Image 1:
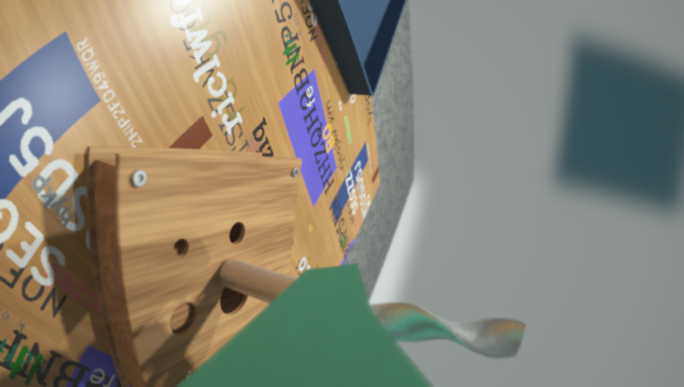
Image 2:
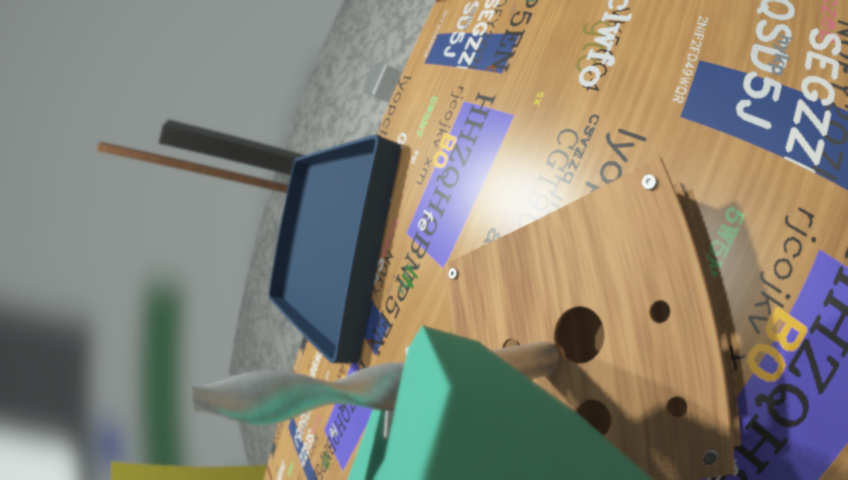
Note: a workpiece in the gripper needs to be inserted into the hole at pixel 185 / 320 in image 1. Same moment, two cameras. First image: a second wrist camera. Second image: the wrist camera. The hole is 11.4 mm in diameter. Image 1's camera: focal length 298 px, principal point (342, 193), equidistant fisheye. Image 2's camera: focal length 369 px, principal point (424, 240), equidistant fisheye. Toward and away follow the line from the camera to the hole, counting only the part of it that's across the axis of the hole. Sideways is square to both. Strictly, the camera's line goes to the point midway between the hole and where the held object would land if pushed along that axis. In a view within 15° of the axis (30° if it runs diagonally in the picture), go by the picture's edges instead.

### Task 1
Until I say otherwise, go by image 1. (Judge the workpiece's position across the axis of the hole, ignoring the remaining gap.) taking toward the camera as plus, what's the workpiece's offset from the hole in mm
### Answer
-7.8 mm
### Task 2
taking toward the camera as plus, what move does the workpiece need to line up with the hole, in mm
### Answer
+7.8 mm
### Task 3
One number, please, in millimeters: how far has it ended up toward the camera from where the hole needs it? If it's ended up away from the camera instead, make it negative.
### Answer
-7.8 mm
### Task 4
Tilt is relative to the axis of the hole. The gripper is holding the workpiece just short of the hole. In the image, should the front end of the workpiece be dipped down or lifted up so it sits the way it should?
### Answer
up
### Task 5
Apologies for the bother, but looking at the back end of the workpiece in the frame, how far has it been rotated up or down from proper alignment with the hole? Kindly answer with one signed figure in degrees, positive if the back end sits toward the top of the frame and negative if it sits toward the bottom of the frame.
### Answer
+3°
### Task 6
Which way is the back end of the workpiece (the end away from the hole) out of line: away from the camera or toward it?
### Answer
Toward it
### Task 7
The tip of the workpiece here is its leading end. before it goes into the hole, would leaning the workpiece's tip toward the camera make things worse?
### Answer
no
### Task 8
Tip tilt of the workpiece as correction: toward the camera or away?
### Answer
As correction, the tip should be tilted 6° toward the camera.
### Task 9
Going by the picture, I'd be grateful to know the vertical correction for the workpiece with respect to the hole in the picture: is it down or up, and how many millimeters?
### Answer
Down, 21.1 mm
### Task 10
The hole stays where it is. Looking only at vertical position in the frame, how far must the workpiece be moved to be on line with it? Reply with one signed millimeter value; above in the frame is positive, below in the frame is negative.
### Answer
-21.1 mm
